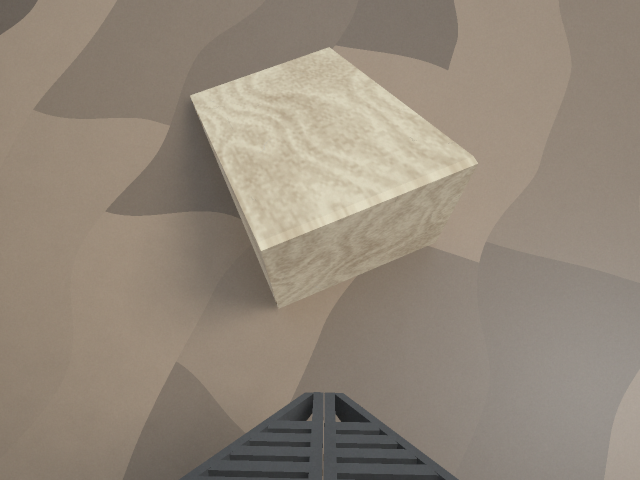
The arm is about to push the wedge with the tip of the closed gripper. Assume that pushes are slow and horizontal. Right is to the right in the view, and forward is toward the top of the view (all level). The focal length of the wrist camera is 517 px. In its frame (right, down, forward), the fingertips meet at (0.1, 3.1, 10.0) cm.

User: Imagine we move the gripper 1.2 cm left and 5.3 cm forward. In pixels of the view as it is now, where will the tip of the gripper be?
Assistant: (271, 165)

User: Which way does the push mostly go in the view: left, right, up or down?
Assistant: up

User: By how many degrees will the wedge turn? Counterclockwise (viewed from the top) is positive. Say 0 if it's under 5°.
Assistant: -20
